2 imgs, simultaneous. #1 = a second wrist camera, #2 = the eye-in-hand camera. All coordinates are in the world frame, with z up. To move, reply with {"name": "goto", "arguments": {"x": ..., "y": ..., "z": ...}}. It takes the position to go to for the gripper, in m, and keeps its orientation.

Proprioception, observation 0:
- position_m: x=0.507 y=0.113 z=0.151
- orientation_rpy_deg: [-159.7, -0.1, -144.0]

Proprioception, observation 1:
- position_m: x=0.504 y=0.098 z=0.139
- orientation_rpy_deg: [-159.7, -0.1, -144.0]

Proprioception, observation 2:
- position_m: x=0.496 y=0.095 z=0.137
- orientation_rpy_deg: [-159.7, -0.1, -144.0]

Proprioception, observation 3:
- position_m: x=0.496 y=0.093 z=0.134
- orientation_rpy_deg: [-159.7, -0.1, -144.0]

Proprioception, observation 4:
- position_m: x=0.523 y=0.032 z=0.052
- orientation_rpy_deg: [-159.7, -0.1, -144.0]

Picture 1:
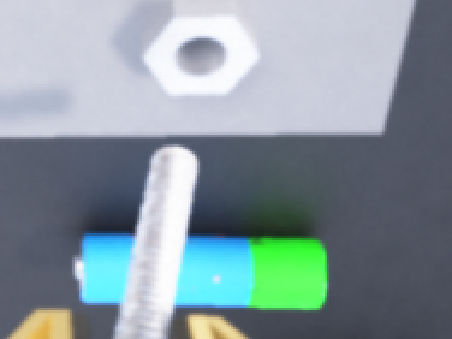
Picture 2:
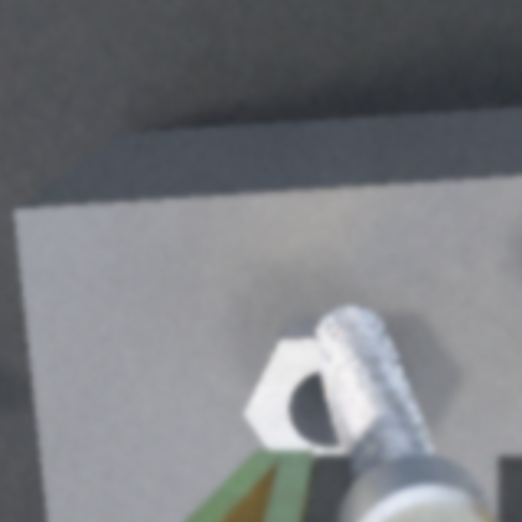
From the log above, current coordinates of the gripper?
x=0.523 y=0.032 z=0.052
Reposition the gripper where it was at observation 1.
{"name": "goto", "arguments": {"x": 0.504, "y": 0.098, "z": 0.139}}
